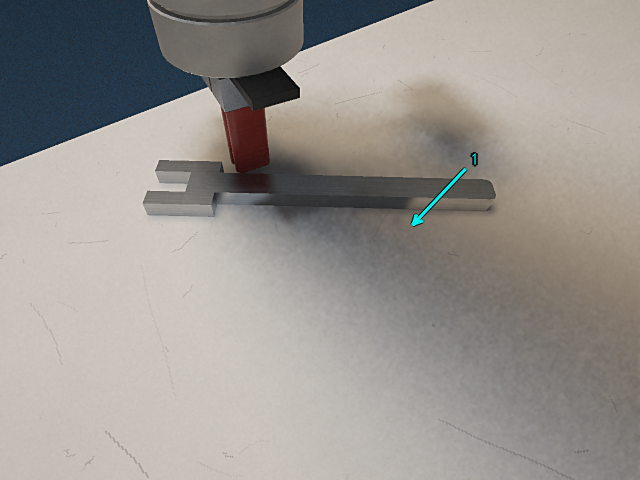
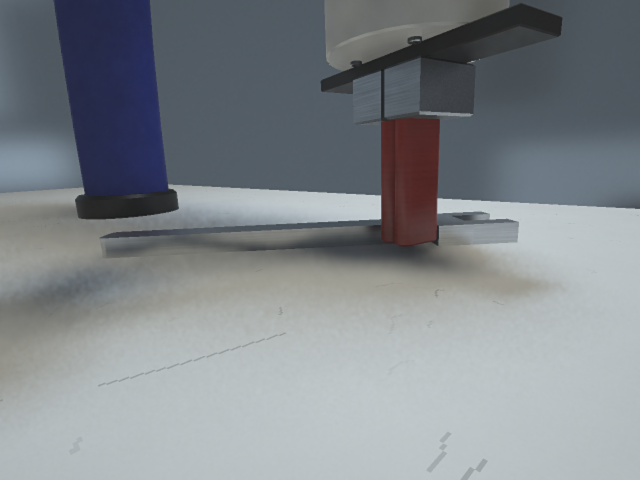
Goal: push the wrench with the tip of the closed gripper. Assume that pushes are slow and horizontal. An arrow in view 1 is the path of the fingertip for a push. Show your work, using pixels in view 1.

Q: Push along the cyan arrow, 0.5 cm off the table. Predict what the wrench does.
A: Center of mass: (306, 190)
Path: (464, 169) to (413, 224)
Looking along the push, its line passes 6.4 cm left of the center of mass.
Pushing on the left turns it clockwise.
Answer: It slides, and turns clockwise by about 20° (seen from above).
